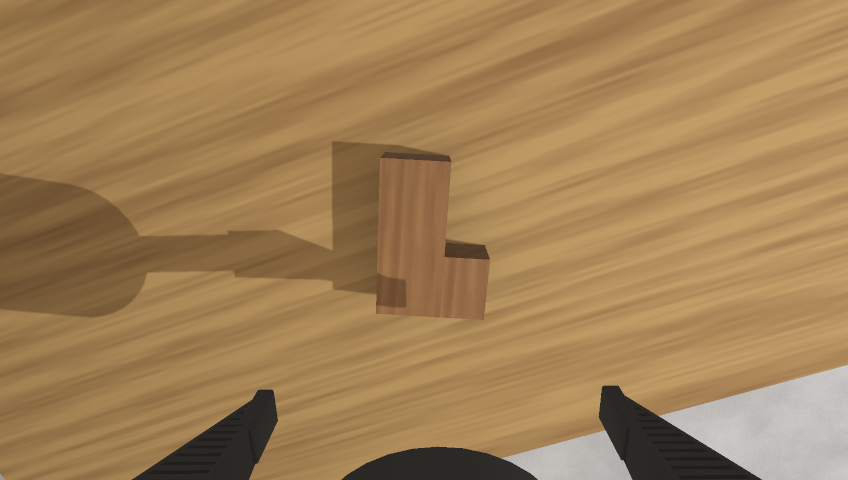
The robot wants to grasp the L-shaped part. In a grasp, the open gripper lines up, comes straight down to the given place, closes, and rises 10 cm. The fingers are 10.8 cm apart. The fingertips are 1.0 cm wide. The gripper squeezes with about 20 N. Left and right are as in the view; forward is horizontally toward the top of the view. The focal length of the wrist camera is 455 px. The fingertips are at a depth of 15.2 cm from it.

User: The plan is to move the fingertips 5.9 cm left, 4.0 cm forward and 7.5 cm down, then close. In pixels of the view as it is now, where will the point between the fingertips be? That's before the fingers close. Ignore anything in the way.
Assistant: [309, 226]

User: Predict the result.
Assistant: A finger hits the L-shaped part on the way in.
